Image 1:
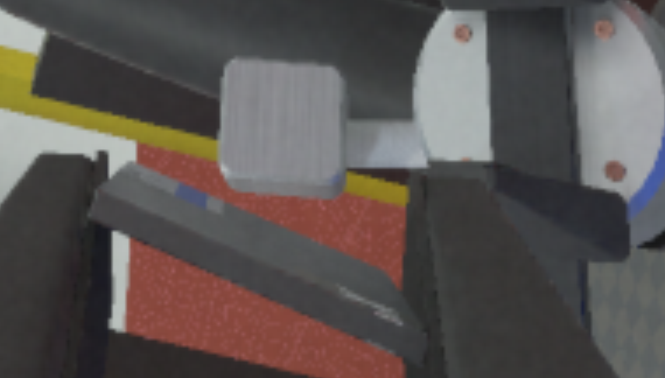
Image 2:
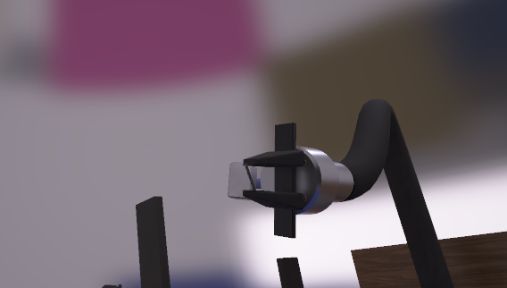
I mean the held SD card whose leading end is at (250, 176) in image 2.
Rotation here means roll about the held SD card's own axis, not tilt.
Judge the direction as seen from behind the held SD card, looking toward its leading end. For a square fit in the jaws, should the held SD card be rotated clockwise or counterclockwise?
Counterclockwise

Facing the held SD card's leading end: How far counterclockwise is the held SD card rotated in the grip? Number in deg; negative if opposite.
19

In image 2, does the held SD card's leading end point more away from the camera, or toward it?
Toward

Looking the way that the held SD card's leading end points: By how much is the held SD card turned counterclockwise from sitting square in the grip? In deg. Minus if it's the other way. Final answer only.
-19

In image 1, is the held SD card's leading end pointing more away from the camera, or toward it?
Away

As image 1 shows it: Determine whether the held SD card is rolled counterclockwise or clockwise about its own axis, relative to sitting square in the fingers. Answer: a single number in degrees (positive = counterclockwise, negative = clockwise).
-19
